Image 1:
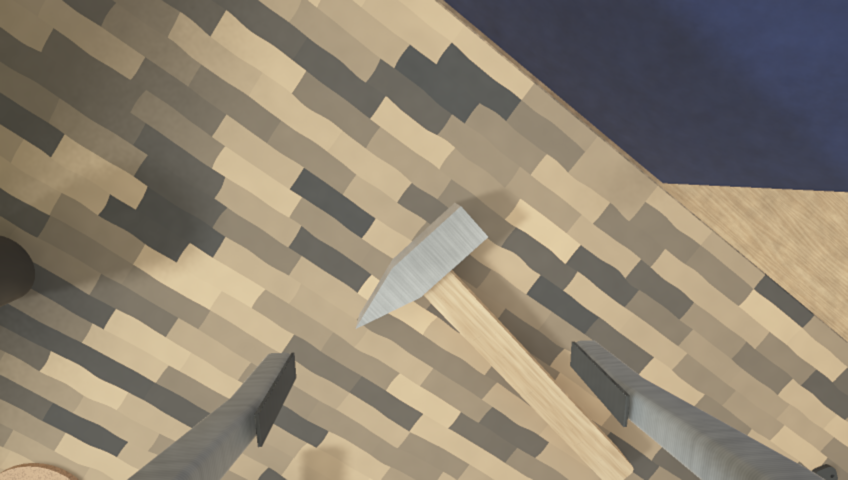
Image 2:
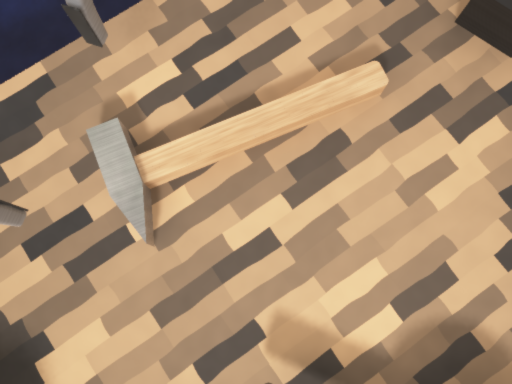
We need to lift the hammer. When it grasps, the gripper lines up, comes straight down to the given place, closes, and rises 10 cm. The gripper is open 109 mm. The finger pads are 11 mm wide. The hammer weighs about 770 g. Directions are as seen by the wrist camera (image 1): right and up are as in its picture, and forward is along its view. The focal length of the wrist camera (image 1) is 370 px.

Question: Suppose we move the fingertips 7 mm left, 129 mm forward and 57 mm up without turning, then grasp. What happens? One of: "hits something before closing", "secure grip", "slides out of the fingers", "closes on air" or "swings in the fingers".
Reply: slides out of the fingers
